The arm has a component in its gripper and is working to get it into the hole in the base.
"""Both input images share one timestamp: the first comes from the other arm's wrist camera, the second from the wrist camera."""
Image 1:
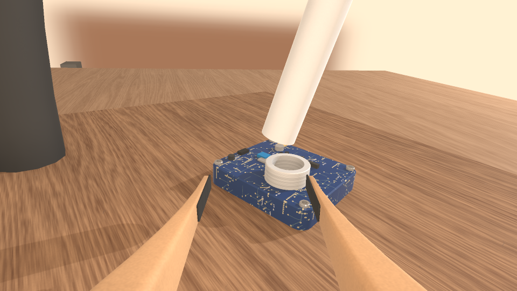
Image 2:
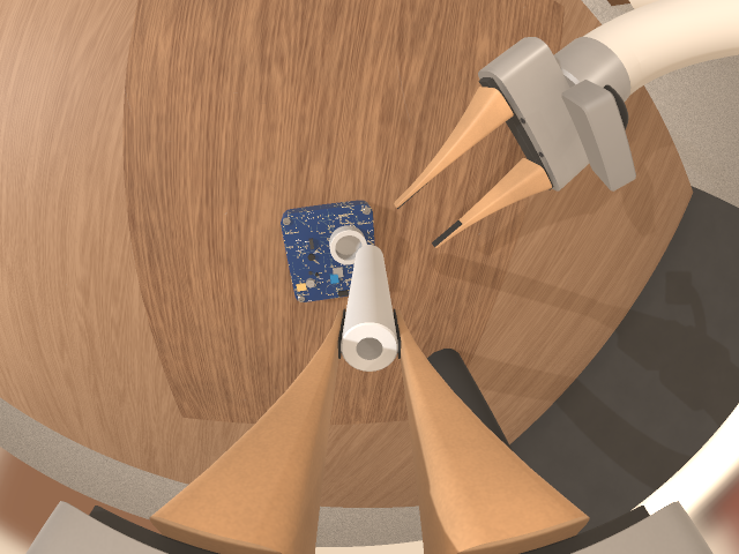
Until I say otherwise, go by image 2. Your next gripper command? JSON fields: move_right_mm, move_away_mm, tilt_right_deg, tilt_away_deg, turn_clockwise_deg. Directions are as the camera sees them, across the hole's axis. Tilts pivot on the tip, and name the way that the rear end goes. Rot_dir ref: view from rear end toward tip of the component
{"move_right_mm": -13.0, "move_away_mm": -4.0, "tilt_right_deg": 6, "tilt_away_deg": 13, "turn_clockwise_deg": 0}
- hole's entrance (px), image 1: x=287, y=162
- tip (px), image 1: x=278, y=136
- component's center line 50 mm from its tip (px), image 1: x=307, y=59
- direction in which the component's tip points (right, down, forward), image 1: [-0.31, 0.87, 0.38]
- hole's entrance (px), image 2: x=348, y=248
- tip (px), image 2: x=369, y=258
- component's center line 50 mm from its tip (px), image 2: x=369, y=278
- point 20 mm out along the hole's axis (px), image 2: x=351, y=258
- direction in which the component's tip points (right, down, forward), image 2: [0.00, -0.31, 0.95]
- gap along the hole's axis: 22.7 mm
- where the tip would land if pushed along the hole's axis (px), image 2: x=364, y=247
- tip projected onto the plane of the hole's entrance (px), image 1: x=275, y=168
